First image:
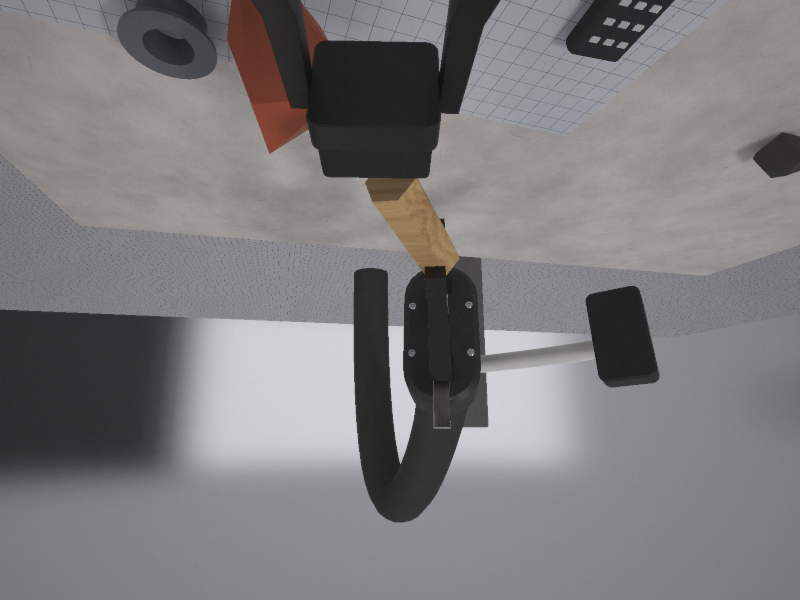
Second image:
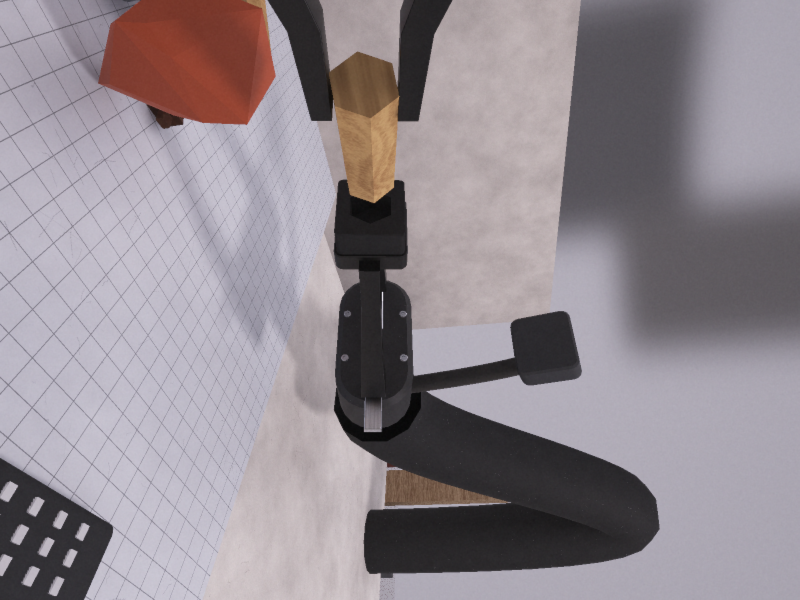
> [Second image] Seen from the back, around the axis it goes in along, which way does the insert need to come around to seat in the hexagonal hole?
Clockwise
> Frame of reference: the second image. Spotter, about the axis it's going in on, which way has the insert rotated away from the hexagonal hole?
Counterclockwise
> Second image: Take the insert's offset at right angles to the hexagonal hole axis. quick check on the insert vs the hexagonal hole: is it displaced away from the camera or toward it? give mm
toward the camera, 4.1 mm
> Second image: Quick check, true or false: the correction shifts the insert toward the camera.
False
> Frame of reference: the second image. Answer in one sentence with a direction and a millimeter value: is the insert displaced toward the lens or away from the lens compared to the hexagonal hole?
It is displaced 4.1 mm toward the lens.
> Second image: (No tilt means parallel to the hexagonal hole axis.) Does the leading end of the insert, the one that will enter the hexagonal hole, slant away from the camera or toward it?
away
